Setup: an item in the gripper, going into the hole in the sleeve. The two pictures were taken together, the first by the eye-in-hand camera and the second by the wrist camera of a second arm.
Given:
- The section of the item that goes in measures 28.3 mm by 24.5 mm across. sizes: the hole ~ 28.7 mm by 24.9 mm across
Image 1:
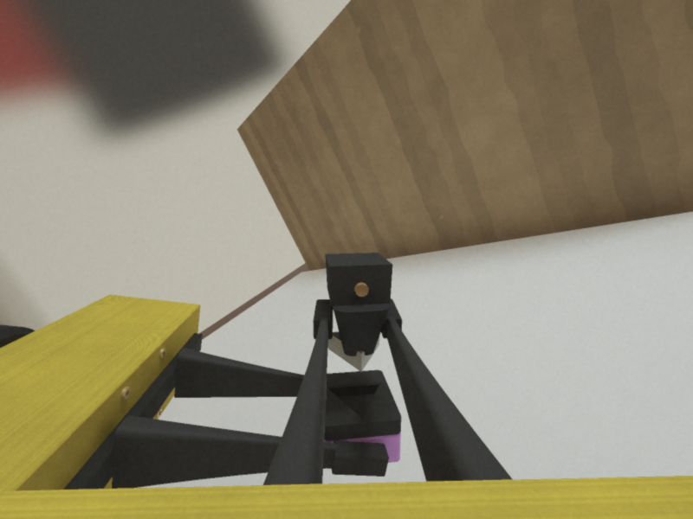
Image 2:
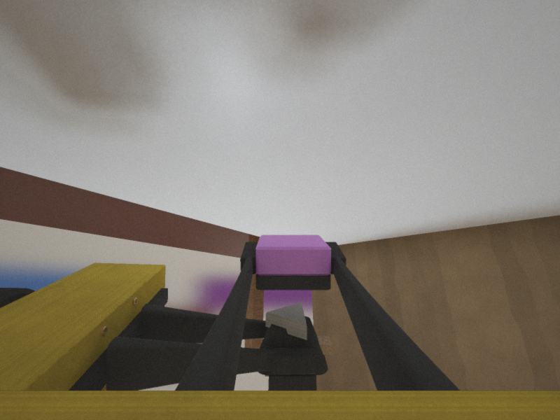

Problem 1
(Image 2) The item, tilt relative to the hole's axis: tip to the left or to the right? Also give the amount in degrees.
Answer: 0°
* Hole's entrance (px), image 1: (356, 394)
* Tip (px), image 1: (356, 355)
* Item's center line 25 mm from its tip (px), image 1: (356, 308)
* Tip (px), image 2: (291, 311)
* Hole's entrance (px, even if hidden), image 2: (291, 277)
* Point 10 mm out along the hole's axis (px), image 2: (291, 293)
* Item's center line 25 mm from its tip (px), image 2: (291, 349)
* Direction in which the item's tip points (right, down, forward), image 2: [0.00, -1.00, -0.07]
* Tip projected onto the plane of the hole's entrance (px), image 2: (291, 277)
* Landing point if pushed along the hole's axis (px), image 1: (356, 394)
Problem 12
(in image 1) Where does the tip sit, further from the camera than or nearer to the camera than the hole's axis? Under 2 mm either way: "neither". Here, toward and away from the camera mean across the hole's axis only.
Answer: neither
